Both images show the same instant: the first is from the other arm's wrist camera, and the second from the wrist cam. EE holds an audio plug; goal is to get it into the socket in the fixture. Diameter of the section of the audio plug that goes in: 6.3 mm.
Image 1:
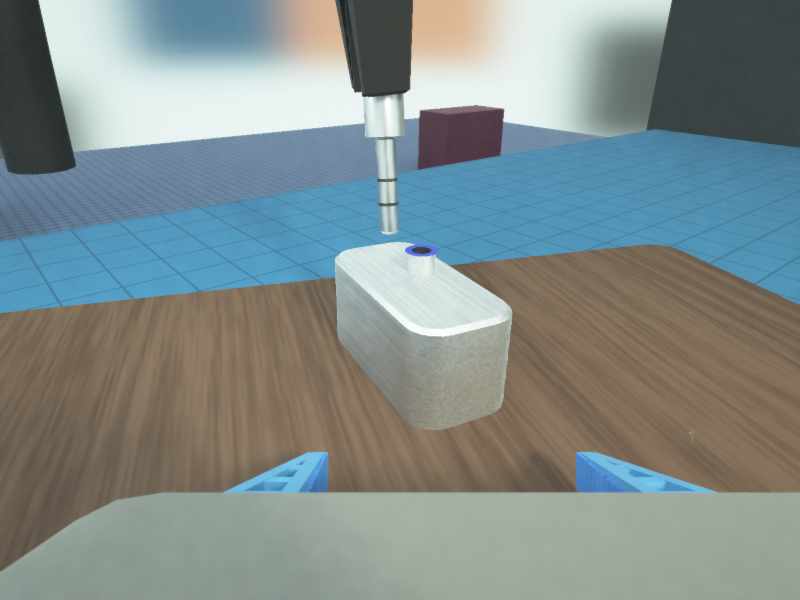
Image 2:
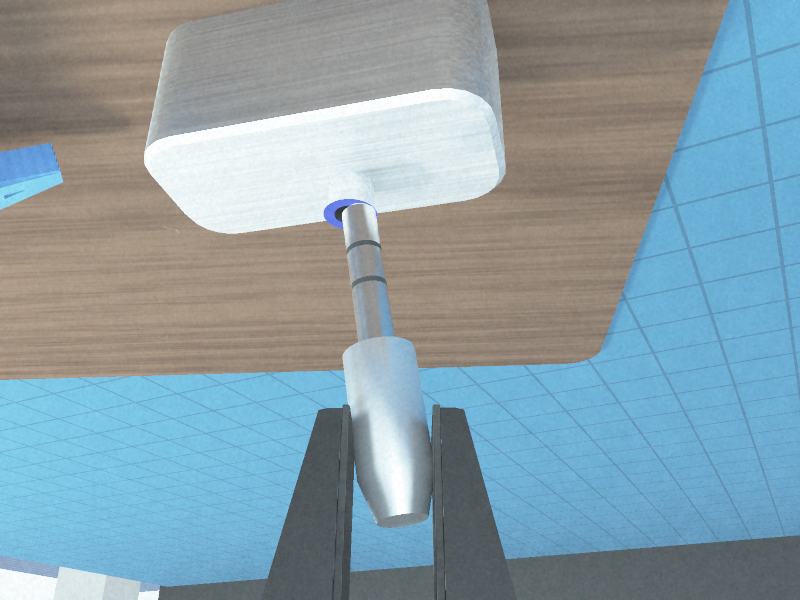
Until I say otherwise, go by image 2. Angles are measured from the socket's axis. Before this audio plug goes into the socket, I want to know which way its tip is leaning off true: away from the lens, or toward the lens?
Away from the lens

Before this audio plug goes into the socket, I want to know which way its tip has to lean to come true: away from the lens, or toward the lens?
Toward the lens

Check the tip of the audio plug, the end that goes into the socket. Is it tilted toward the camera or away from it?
Away from it

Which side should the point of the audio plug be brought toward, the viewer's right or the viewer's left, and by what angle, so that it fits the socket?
The viewer's right, 8°

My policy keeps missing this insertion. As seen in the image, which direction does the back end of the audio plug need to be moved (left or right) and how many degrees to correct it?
Left, 8 degrees

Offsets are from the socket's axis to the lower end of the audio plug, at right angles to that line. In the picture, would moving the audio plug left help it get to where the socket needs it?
Yes

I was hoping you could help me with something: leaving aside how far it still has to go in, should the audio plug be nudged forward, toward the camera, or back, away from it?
back
